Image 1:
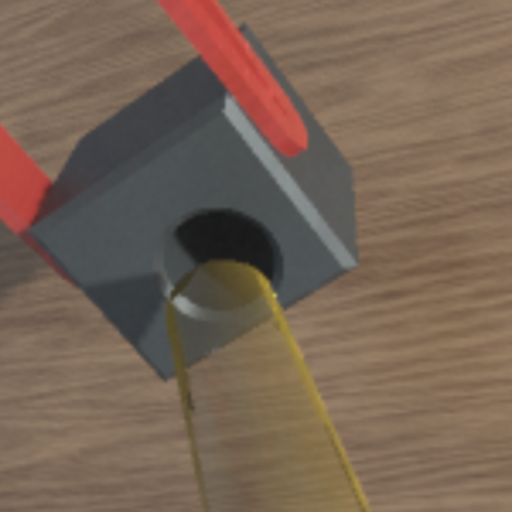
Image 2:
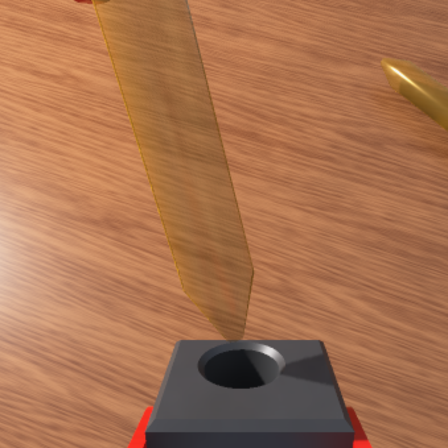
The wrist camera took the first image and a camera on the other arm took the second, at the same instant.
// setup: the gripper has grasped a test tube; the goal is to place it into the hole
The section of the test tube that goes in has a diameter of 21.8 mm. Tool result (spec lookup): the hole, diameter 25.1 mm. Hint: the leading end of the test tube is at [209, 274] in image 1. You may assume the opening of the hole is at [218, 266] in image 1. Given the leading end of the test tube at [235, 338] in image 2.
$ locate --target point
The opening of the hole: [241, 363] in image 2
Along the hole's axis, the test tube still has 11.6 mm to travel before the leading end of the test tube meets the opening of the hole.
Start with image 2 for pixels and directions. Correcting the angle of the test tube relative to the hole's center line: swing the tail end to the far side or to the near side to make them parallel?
near side
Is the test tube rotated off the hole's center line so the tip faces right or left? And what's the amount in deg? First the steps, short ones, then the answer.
Tip at [235, 338]
50 mm back along its center line: [189, 175]
If it were straight, that would be at [232, 171]
The difference has a component of 43.6 px left
At about 3.74 px/mm, that's 43.6 / 3.74 = 11.7 mm
Its tail end leans asin(11.7 / 50) = 14° that way, so its tip points right
So: 14° right
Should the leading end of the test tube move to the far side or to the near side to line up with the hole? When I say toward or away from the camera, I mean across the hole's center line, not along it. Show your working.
Image 2: tip at [235, 338], hole at [241, 363]
Image 1: tip at [209, 274], hole at [218, 266]
Let g be the gap along the axis, d the offset away from image 2's camera, and s the offset to the right in image 2
s ≈ -2.0 mm
In image 2 it looks 7.8 mm out along the axis: 0.85 g + 0.53 d = 7.8
In image 1 it looks -1.7 mm across the axis (right is positive): 0.75 d - 0.66 s = -1.7
Solving: g = 11.7 mm, d = -4.0 mm
So: far side
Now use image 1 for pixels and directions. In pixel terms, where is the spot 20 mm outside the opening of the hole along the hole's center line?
[209, 312]
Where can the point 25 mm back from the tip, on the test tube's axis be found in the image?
[225, 324]
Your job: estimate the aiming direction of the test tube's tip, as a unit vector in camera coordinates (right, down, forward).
[-0.21, -0.36, 0.91]
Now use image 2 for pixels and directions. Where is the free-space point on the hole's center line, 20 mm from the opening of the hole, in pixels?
[241, 308]
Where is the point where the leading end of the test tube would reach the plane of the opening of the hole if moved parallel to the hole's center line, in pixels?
[235, 369]
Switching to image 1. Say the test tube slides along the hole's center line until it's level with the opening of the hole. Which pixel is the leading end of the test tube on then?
[214, 249]
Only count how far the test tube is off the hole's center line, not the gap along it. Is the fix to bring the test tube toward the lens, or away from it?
Away from the lens, 4.1 mm.
